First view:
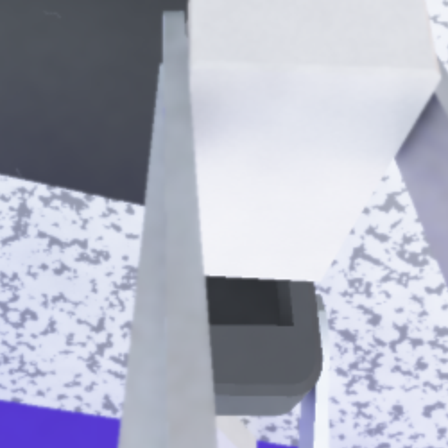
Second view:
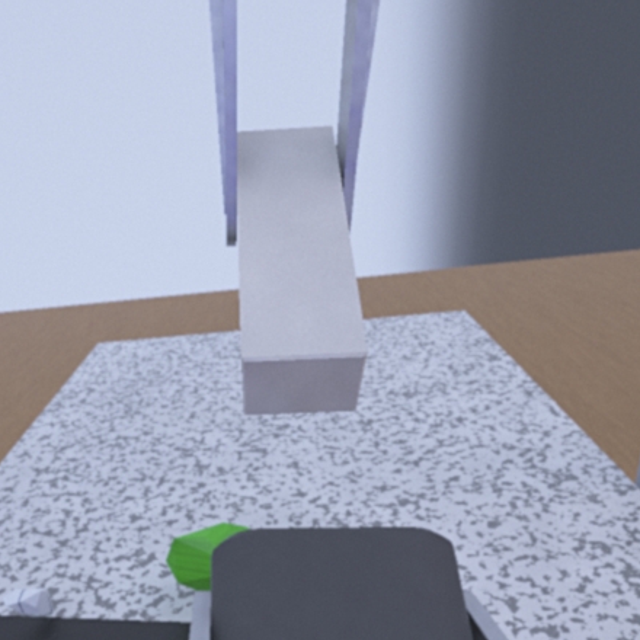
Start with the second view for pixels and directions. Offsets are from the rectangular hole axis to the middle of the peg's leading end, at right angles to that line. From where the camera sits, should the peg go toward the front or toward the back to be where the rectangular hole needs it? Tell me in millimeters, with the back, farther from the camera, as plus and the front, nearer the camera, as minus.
+2.4 mm
